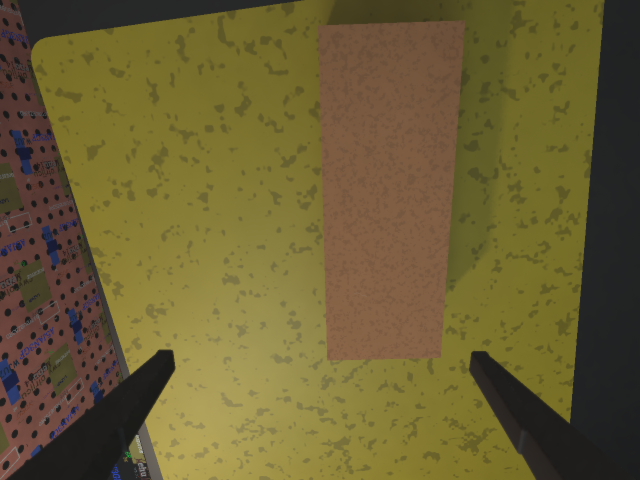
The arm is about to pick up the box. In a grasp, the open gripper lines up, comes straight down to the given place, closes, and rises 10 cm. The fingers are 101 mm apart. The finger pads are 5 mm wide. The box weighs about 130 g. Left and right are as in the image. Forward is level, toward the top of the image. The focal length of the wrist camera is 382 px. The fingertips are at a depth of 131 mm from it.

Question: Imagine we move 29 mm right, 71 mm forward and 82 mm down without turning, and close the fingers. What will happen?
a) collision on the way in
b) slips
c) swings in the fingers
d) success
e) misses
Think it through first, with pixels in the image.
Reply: Open fingertips: [278, 138] and [484, 138]
Their height above the table: 42 mm
Way in: clear.
The fingers overlap it by 3 mm from their tips.
Width at the pads: 65 mm
Once gripped, the pads press on it head-on.
Weight: about 130 g
Center of mass: [380, 204], 37 mm horizontally from the middle of where it's gripped
The pads can hold that.
Answer: d

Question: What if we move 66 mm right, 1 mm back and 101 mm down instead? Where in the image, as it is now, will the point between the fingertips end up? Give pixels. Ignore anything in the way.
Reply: [432, 260]

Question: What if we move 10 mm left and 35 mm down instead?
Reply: [298, 311]

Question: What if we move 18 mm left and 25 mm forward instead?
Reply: [266, 292]
